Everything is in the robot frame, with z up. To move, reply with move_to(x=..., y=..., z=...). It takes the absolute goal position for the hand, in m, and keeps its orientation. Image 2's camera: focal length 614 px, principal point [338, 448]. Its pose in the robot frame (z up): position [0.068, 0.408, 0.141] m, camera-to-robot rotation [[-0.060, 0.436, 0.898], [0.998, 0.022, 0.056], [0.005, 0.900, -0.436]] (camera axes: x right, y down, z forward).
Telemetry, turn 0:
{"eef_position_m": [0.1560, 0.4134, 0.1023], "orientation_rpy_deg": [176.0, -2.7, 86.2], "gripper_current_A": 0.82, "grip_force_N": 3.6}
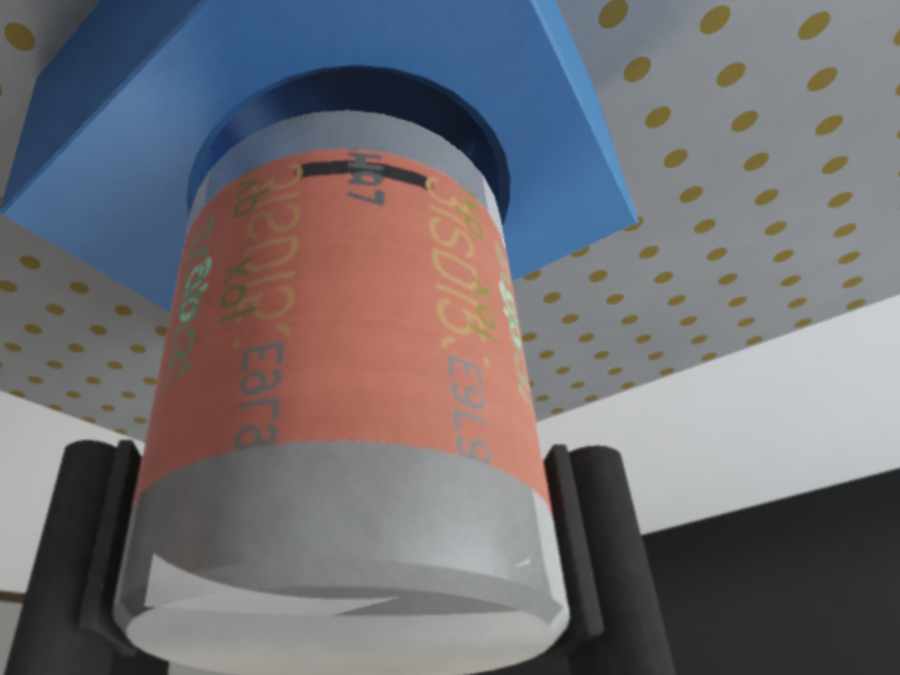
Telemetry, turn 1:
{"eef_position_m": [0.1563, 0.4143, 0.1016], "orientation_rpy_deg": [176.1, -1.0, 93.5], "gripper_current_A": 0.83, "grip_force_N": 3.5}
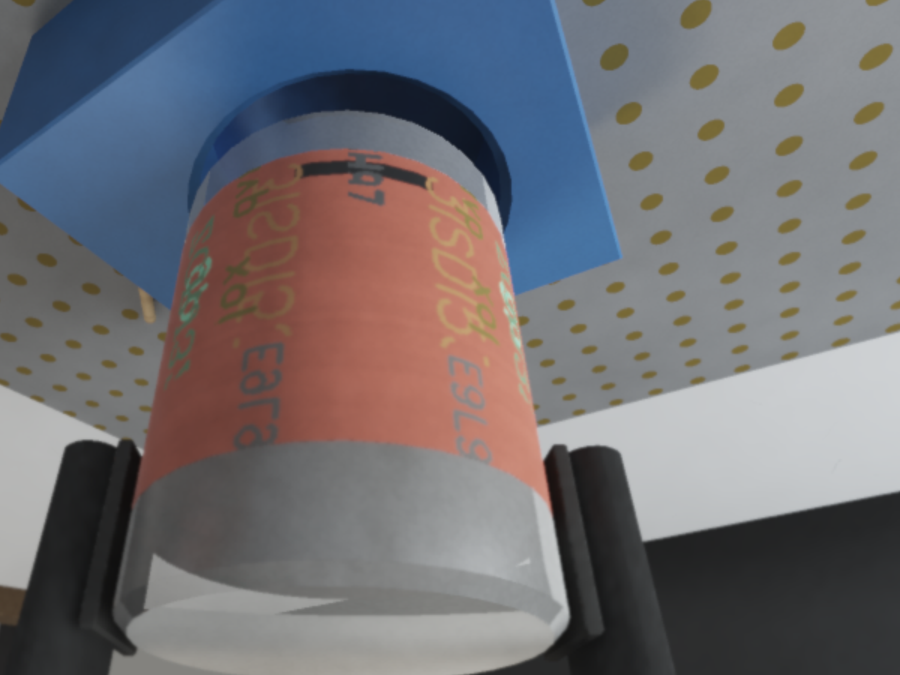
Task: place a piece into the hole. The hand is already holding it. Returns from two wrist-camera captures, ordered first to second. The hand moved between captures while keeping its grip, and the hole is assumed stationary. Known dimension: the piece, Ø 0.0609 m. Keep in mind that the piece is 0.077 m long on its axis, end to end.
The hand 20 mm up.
move_to(x=0.1563, y=0.4143, z=0.1216)
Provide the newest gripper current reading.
0.83 A
